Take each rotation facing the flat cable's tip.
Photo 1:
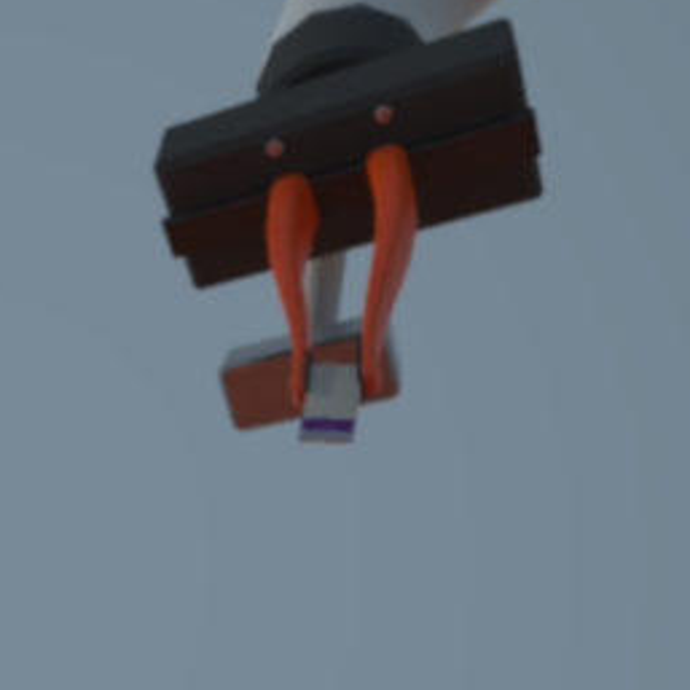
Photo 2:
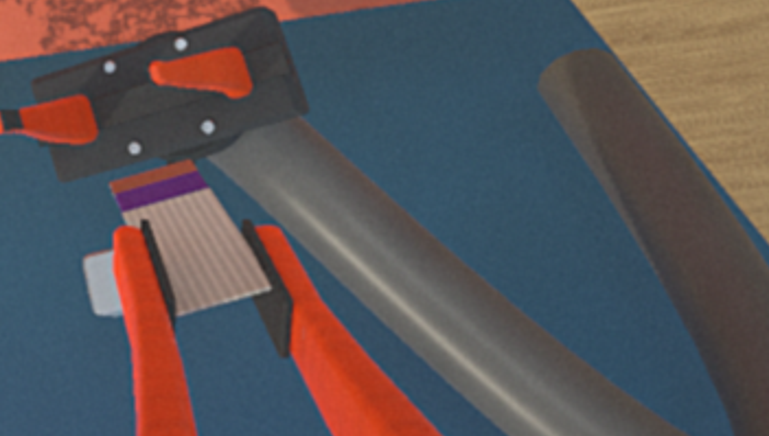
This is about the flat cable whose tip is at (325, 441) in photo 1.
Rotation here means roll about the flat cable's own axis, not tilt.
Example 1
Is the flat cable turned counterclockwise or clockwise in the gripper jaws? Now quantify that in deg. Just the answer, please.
15 degrees clockwise
